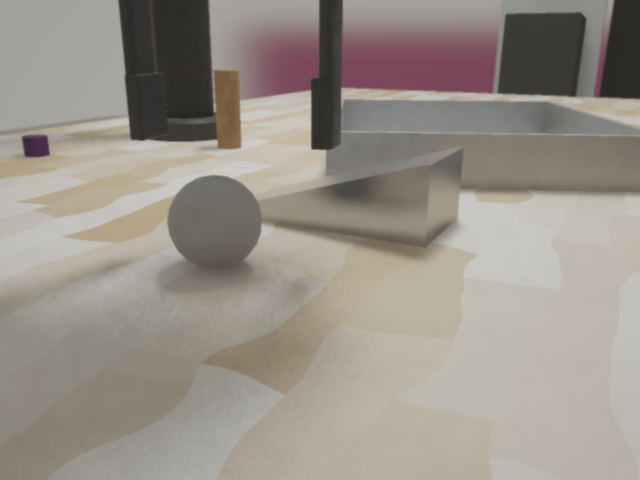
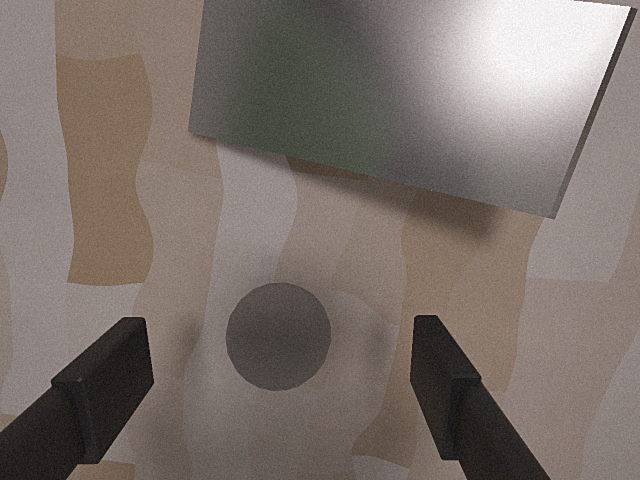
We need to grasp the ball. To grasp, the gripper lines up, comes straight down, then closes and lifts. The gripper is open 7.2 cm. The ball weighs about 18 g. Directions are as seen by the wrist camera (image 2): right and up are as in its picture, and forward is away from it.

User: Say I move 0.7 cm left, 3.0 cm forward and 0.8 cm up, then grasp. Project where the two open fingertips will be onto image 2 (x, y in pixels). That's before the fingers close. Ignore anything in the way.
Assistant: (170, 302) and (370, 301)

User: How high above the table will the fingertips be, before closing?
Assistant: 2.0 cm

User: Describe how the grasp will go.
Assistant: It's held firmly, and lifts cleanly.

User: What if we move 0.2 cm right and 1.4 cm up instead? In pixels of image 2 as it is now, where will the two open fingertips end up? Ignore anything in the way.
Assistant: (158, 301) and (418, 300)

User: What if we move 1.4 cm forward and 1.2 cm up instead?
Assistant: (172, 297) and (399, 296)

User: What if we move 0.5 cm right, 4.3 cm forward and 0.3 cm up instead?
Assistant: (216, 310) and (396, 309)

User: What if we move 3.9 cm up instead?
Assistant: (150, 211) and (411, 210)

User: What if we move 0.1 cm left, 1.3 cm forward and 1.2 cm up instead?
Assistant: (167, 299) and (397, 297)

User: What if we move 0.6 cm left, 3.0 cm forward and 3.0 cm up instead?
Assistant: (174, 242) and (373, 241)

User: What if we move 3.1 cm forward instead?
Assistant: (191, 324) and (389, 322)

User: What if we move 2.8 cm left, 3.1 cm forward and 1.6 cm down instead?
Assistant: (114, 367) and (312, 366)
